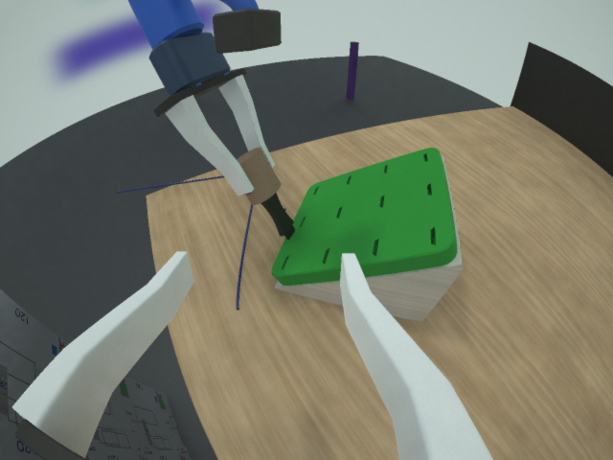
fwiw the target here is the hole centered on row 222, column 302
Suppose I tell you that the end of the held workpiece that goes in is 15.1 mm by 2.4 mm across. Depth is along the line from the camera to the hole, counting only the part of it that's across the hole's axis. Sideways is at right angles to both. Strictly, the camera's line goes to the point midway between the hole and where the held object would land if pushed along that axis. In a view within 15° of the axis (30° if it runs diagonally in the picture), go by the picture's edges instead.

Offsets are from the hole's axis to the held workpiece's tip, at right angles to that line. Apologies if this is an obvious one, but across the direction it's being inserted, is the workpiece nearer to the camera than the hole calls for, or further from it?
nearer
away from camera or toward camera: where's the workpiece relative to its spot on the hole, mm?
toward camera, 9.7 mm
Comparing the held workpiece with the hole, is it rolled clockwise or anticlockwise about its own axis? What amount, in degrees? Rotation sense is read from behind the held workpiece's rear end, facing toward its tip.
Can't tell exactly from this view: somewhere between 11° clockwise and 18° anticlockwise. I'd look again from closer, or from another side.
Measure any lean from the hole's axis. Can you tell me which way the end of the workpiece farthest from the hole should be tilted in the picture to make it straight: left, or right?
Left
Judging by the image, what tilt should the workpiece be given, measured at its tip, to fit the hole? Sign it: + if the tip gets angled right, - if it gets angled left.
7°
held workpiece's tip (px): (291, 235)
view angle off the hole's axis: 61°
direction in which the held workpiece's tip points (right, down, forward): [0.41, 0.76, 0.51]
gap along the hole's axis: 0.13 cm
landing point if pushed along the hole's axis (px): (291, 236)
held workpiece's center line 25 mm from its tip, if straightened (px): (275, 216)
